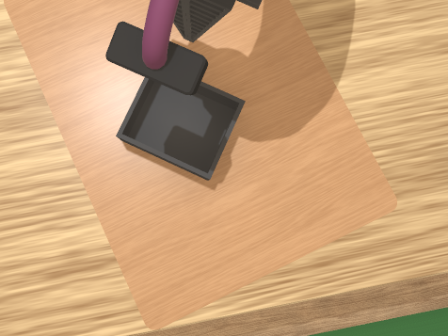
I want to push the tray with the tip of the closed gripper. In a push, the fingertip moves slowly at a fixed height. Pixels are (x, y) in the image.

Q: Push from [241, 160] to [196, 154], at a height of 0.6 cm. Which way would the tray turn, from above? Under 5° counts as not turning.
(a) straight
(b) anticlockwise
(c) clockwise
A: c
